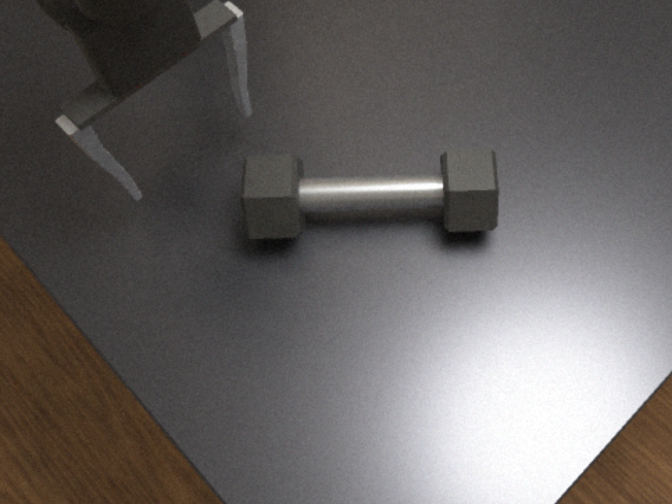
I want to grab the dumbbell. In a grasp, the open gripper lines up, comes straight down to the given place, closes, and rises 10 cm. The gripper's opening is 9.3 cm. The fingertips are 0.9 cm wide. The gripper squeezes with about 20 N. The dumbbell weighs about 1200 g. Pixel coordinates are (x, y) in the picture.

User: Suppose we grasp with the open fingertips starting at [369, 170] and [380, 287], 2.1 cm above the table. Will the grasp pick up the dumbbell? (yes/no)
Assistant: yes
